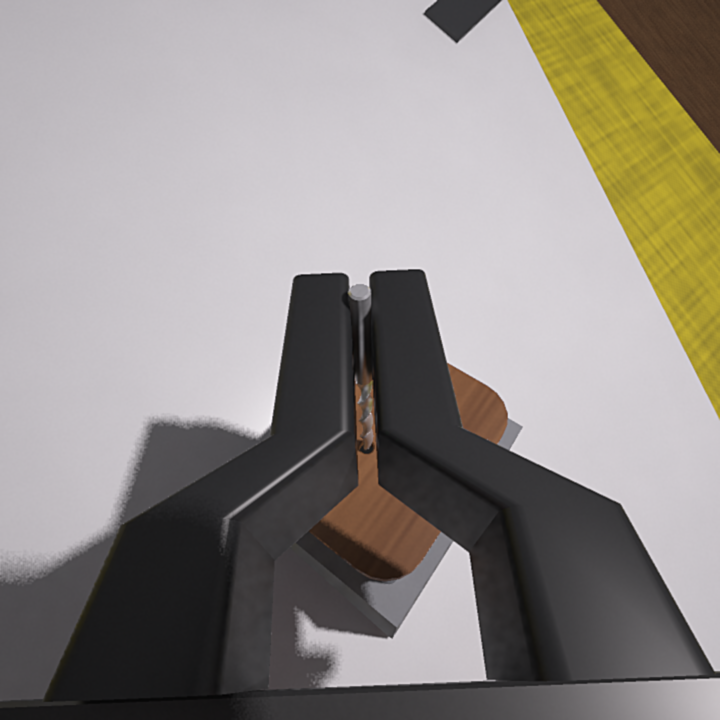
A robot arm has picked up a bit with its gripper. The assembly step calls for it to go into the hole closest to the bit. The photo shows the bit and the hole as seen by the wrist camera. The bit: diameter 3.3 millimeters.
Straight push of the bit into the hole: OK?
Yes. It's lined up and straight, so guide it straight in.
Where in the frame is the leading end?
(366, 443)
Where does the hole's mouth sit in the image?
(366, 446)
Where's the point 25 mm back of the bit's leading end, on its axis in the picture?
(364, 394)
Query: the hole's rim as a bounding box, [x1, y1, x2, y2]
[359, 440, 373, 453]
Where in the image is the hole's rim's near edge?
(366, 453)
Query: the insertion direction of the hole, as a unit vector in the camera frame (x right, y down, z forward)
[0.03, 0.55, 0.84]
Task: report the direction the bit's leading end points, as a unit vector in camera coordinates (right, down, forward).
[0.03, 0.55, 0.84]
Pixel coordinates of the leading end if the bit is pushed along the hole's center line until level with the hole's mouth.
(366, 447)
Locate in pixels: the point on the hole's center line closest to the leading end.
(366, 443)
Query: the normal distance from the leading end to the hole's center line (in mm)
0.1
